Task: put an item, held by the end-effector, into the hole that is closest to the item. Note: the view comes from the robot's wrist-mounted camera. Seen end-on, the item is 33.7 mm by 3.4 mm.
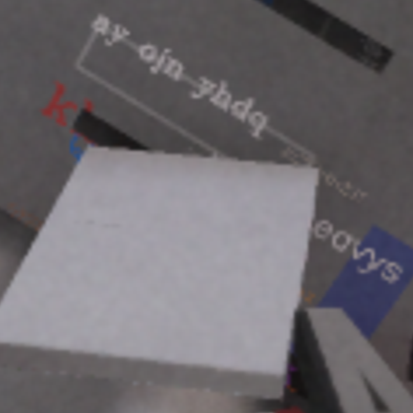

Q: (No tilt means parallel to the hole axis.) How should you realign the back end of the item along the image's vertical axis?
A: Tilt it up
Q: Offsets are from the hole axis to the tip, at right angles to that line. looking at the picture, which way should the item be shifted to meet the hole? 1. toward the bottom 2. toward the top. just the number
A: 1
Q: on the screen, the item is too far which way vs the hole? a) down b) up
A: b
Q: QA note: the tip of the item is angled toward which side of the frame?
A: Left
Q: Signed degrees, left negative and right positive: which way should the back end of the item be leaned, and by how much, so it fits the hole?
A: -4°
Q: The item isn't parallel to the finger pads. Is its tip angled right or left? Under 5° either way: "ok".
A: right
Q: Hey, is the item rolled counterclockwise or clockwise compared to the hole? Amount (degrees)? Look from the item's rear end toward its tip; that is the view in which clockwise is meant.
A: counterclockwise, 27°
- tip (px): [201, 166]
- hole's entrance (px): [173, 178]
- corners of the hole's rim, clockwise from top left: [82, 107], [278, 228], [264, 249], [70, 128]
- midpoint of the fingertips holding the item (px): [141, 329]
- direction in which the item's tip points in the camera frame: [0.18, -0.36, 0.92]
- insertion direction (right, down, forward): [0.24, -0.30, 0.92]
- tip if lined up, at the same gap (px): [166, 190]
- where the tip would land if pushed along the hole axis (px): [208, 155]
